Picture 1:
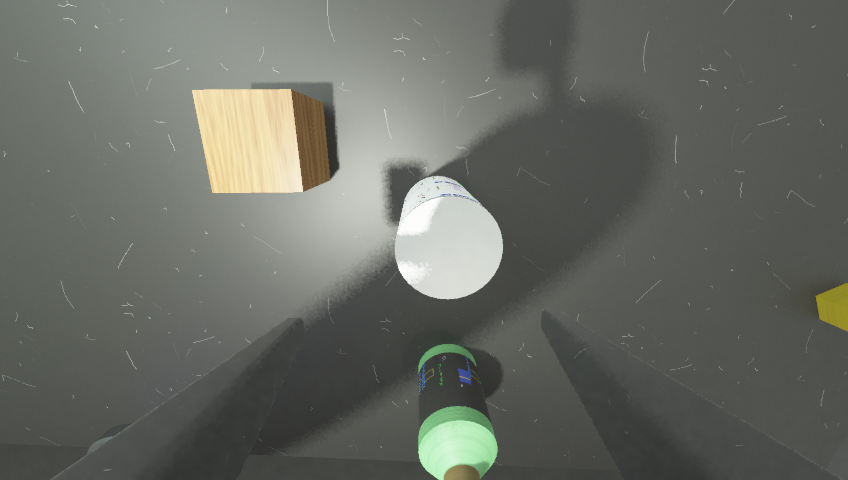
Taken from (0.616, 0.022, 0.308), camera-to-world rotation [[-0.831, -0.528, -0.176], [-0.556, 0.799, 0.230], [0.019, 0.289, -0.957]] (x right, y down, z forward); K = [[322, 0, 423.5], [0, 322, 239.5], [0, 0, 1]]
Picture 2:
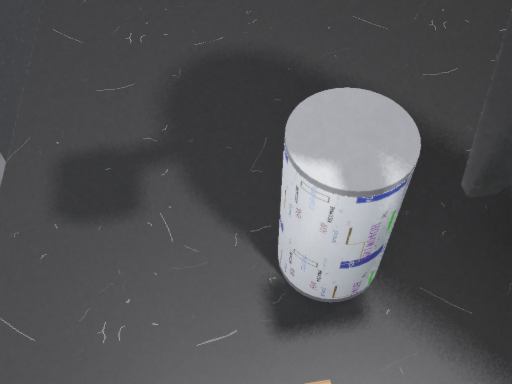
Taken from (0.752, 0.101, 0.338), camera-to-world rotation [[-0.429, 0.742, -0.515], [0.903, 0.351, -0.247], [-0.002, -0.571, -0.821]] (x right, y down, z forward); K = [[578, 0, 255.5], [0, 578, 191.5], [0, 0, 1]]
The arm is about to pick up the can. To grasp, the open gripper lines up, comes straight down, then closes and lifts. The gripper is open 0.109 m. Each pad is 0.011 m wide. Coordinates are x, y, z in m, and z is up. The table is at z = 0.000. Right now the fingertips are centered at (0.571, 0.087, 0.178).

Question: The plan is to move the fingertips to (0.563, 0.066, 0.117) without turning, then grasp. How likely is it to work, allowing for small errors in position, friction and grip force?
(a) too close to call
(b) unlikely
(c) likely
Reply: c

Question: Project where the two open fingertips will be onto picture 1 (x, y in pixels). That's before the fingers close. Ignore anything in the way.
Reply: (362, 255) and (536, 249)

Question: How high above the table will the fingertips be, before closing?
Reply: 0.117 m

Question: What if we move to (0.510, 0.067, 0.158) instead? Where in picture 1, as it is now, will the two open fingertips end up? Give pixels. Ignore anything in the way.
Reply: (435, 335) and (638, 329)

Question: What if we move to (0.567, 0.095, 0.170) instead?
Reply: (307, 335) and (530, 327)
